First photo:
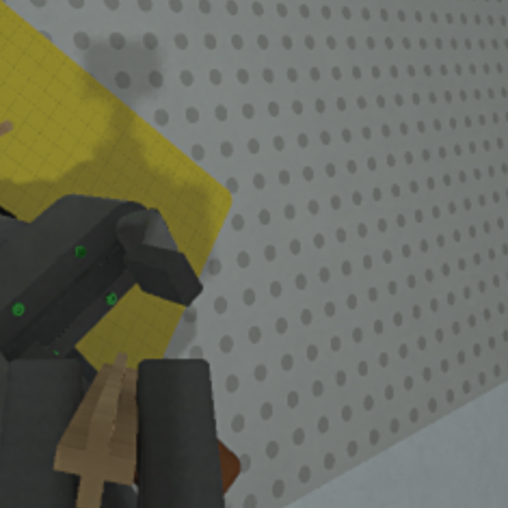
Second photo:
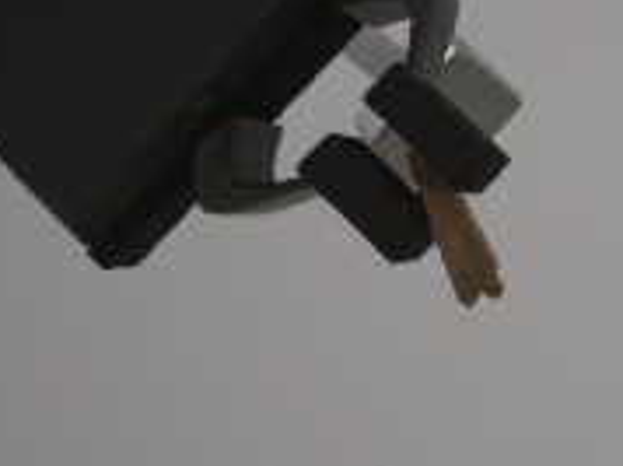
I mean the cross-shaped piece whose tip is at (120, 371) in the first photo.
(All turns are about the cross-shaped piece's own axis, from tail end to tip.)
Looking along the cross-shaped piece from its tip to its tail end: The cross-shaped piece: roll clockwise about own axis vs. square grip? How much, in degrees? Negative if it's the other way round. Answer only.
-10
